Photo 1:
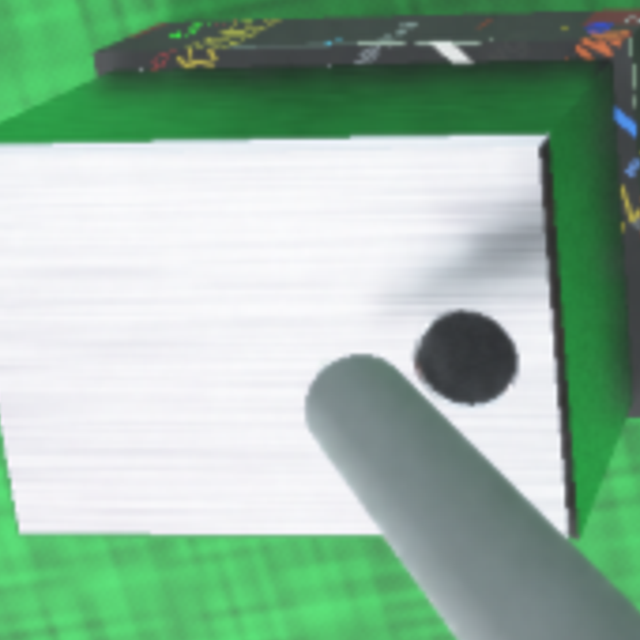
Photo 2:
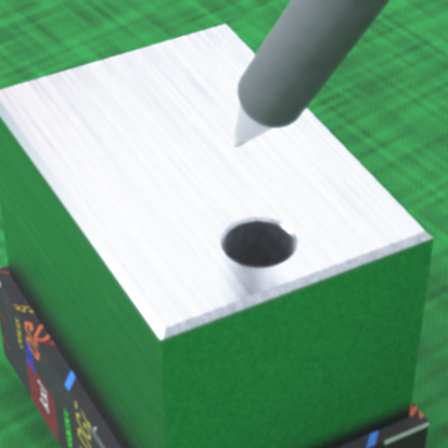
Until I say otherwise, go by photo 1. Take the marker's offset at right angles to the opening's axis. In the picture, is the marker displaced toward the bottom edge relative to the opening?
No
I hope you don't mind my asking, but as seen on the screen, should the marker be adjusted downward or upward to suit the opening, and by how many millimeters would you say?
Downward, 2.5 mm
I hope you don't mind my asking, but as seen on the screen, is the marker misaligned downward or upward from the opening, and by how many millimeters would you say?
Upward, 2.5 mm
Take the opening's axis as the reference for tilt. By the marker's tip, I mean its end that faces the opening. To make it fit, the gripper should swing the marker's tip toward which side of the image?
Right
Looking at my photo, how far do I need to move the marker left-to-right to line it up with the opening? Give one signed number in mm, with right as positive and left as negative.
+14.0 mm
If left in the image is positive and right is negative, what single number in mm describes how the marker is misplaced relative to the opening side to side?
+14.0 mm
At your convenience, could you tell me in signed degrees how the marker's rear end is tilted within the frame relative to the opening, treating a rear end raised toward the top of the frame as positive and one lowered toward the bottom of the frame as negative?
+5.5°
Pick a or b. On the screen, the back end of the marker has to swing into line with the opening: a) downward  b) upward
a
